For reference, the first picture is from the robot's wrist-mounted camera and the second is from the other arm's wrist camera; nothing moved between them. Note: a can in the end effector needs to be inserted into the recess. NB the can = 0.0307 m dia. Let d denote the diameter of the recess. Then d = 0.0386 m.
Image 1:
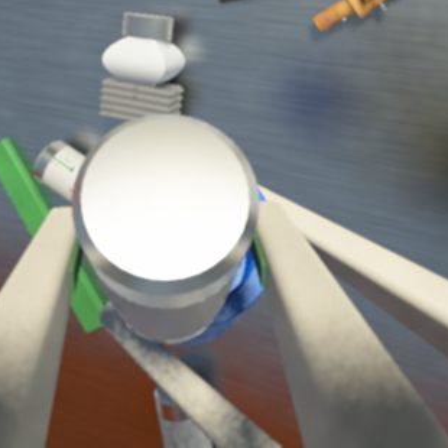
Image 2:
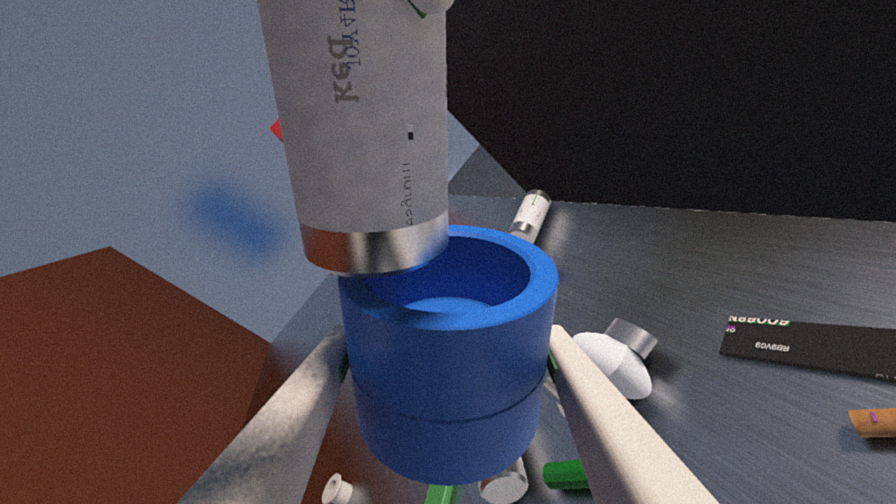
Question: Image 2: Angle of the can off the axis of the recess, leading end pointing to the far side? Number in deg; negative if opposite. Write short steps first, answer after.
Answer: If it were straight, the can would be seen about 66° from end-on
It's seen about 67° from end-on
Its back end leans 67 - 66 = 1° to the far side, so its leading end points to the near side
Final answer: -1
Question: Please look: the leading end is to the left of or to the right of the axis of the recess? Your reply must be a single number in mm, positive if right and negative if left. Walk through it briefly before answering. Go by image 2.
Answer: Leading end at [379, 249], recess at [448, 263]
Gap along the axis ≈ 5.2 mm
Pushed straight in, it lands at [381, 270]
Its miss has a component of 67.2 px left
Scale that way ≈ 4.34 px/mm
Offset = 67.2 / 4.34 = 15.5 mm
Final answer: -15.5
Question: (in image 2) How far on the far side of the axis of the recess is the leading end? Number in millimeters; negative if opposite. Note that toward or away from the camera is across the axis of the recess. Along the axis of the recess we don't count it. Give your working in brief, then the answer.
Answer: Image 2: leading end at [379, 249], recess at [448, 263]
Image 1: leading end at [167, 280], recess at [189, 232]
Let g be the gap along the axis, d the offset away from image 2's camera, and s the offset to the right in image 2
s ≈ -15.5 mm
In image 2 it looks 2.9 mm out along the axis: 0.89 g + 0.45 d + 0.04 s = 2.9
In image 1 it looks -3.1 mm across the axis (right is positive): -0.94 d + 0.35 s = -3.1
Solving: g = 5.2 mm, d = -2.5 mm
Final answer: -2.5
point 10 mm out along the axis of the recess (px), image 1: [191, 221]
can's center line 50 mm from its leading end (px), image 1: [165, 223]
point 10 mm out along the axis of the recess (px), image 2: [447, 223]
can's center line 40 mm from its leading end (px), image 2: [359, 42]
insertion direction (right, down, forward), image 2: [0.00, 0.90, 0.43]
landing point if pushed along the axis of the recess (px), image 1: [167, 284]
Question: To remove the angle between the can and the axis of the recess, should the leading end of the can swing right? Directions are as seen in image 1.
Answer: no
